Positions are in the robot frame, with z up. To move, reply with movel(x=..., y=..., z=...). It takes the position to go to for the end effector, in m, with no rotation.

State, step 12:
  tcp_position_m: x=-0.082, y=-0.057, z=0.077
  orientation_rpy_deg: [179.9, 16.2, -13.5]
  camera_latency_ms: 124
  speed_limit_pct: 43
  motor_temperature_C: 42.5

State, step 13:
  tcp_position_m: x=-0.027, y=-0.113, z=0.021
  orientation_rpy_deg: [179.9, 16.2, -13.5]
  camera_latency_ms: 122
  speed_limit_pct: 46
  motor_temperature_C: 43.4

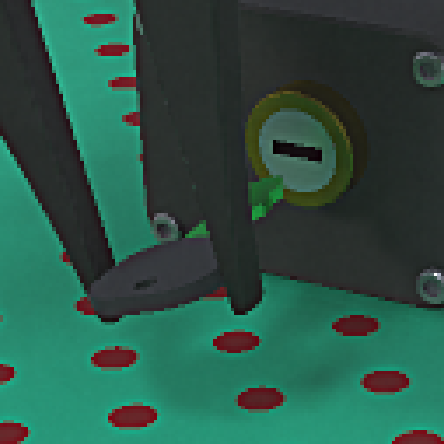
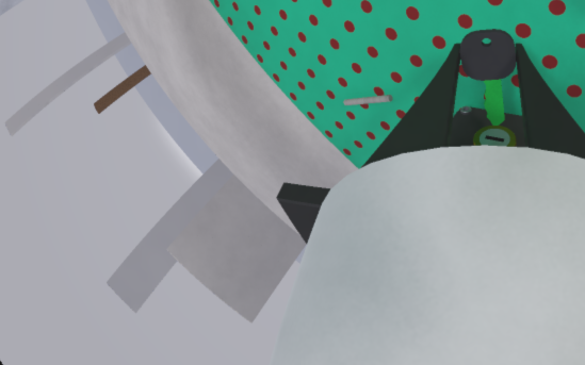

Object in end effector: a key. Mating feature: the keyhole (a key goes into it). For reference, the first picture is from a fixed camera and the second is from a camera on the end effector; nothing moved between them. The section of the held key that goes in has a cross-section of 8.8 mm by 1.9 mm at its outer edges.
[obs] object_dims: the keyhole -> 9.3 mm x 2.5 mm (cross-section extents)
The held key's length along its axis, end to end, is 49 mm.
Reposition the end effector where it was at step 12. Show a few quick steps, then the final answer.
Now at x=-0.027, y=-0.113, z=0.021
Move by x=-0.055, y=0.056, z=0.056
x: -0.027 - 0.055 = -0.082
y: -0.113 + 0.056 = -0.057
z: 0.021 + 0.056 = 0.077
Final answer: movel(x=-0.082, y=-0.057, z=0.077)
